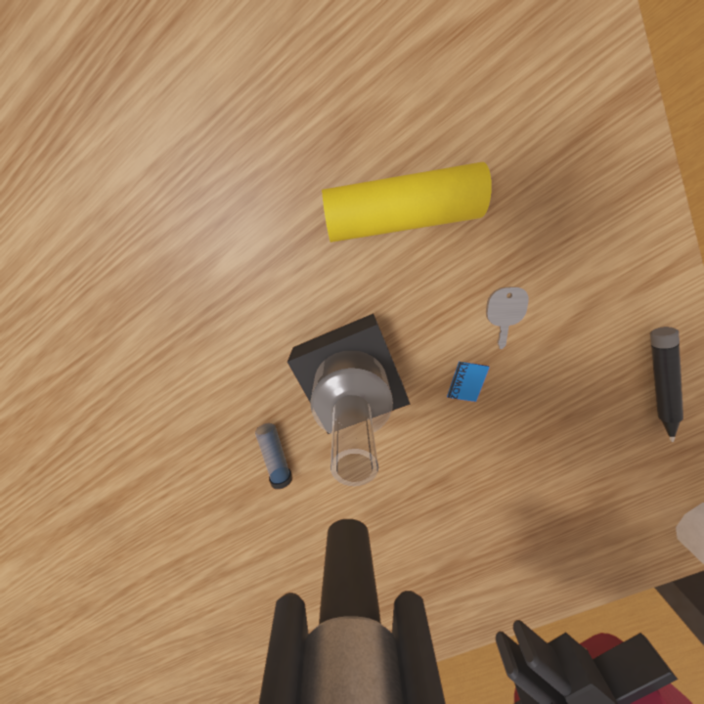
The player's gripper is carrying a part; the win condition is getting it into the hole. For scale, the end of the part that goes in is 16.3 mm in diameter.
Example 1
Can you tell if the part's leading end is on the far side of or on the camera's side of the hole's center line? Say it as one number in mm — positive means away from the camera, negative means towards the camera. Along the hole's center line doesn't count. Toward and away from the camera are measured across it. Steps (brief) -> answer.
Tip at [347, 533], hole at [354, 468]
Gap along the axis ≈ 37.5 mm
Pushed straight in, it lands at [346, 456]
Its miss has a component of 12.1 px towards the camera
Scale that way ≈ 1.71 px/mm
Offset = 12.1 / 1.71 = 7.1 mm
So: -7.1
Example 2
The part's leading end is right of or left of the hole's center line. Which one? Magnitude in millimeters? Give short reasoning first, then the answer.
Tip at [347, 533], hole at [354, 468]
Gap along the axis ≈ 37.5 mm
Pushed straight in, it lands at [346, 456]
Its miss has a component of 7.4 px left
Scale that way ≈ 2.19 px/mm
Offset = 7.4 / 2.19 = 3.4 mm
So: left, 3.4 mm
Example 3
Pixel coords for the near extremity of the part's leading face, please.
[347, 518]
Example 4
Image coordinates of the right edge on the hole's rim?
[372, 467]
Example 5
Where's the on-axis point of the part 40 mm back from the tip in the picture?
[351, 699]
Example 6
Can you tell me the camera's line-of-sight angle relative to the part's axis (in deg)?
53°
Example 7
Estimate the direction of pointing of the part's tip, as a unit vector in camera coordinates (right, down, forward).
[0.00, -0.40, 0.92]
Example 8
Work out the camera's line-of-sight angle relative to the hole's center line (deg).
44°
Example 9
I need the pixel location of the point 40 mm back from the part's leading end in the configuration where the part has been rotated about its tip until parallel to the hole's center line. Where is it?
[350, 699]
